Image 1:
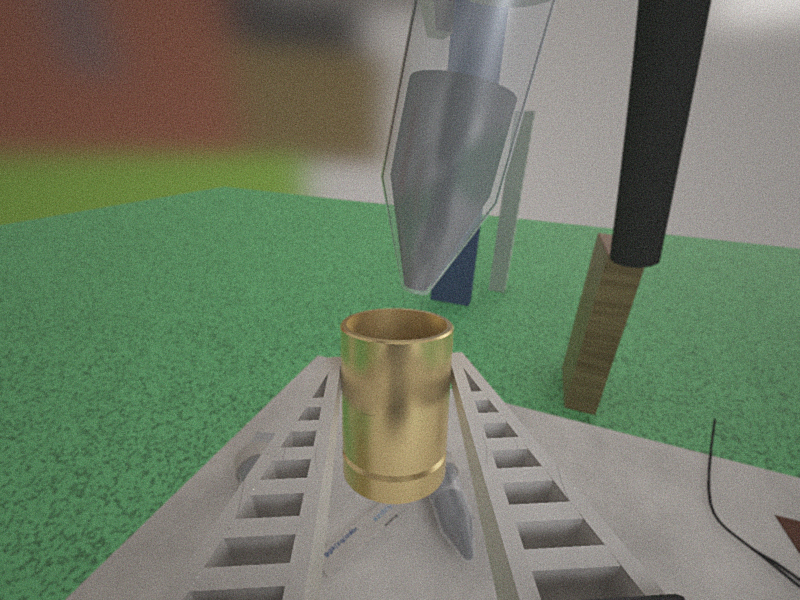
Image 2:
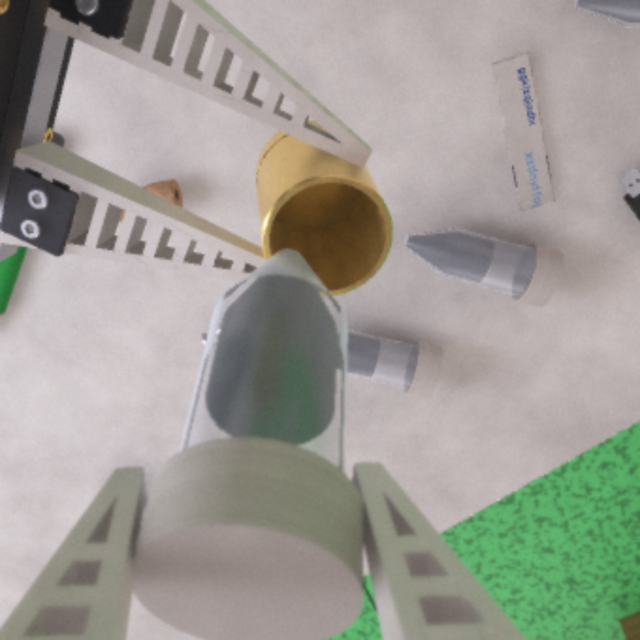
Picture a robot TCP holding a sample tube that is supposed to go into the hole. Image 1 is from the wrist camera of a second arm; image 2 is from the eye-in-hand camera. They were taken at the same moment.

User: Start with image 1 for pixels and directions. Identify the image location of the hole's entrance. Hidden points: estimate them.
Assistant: (397, 322)
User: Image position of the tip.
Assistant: (414, 289)
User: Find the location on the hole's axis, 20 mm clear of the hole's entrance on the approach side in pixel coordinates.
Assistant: (398, 244)
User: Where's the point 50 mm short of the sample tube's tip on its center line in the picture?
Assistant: (474, 38)
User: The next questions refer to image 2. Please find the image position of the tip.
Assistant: (288, 261)
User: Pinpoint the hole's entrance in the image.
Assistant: (327, 239)
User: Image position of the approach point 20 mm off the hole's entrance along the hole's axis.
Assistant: (339, 281)
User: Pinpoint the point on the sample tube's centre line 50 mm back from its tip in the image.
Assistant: (264, 446)
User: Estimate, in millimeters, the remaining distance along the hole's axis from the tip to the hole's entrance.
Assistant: 10.6 mm
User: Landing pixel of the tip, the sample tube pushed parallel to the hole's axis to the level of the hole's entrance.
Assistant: (284, 240)
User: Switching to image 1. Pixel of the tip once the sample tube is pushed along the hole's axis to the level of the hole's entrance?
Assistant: (413, 334)
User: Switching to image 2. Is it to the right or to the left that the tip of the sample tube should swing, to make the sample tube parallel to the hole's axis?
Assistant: Left
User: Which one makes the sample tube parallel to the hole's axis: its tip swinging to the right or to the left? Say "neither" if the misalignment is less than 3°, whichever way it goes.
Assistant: Left
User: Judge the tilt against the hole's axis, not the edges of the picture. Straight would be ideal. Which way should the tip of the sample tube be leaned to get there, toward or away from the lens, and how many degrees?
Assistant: Away from the lens, 6°
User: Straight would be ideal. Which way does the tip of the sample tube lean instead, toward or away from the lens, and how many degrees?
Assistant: Toward the lens, 6°
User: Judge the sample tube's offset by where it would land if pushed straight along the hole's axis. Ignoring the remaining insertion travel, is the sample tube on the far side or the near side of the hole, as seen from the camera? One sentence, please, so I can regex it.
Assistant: It is on the near side.
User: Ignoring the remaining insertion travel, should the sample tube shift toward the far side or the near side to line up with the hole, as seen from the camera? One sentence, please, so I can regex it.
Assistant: It should shift toward the far side.
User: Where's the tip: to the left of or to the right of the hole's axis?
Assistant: Left
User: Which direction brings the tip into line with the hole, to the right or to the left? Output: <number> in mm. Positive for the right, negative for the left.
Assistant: 9.1
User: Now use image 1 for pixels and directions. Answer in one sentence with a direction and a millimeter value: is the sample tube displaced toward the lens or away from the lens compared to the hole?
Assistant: It is displaced 8.5 mm toward the lens.
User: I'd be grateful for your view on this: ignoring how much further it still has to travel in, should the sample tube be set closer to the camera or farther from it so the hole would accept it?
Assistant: farther
